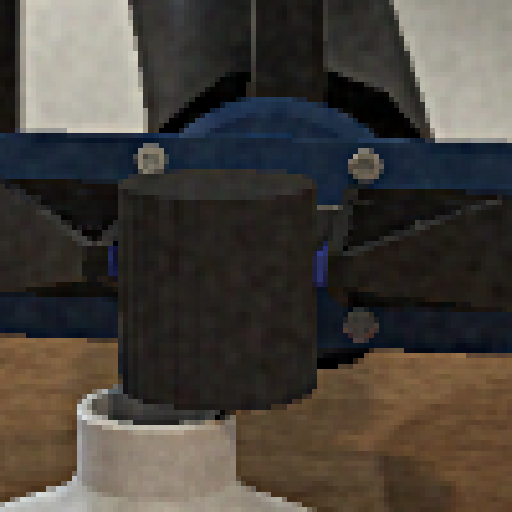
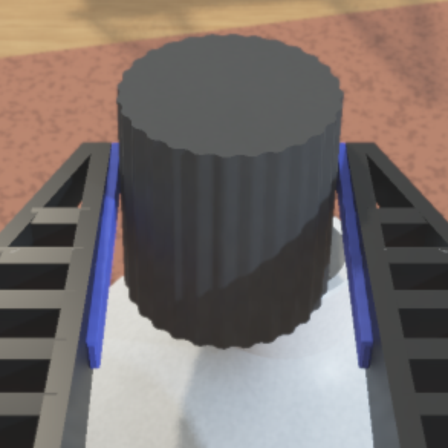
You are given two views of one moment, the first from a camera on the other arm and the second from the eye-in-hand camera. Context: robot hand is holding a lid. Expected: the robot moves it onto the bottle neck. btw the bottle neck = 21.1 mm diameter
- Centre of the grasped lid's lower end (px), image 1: (217, 387)
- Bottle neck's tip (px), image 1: (155, 405)
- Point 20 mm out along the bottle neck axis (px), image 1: (156, 258)
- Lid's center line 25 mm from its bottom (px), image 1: (217, 202)
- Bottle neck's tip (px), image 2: (282, 247)
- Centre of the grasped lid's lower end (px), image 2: (226, 270)
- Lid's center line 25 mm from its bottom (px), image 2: (229, 108)
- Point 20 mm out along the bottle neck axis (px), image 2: (286, 121)
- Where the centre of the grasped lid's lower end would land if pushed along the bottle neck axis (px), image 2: (226, 278)
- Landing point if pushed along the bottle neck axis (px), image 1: (217, 395)
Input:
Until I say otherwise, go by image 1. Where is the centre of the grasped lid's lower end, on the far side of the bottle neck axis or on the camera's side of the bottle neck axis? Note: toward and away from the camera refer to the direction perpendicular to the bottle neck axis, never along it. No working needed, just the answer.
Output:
Far side
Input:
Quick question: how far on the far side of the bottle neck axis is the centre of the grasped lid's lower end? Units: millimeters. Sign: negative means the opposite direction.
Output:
5
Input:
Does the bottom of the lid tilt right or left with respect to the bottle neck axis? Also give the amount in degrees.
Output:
Right, 1°
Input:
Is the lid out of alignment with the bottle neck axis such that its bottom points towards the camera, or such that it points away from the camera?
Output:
Towards
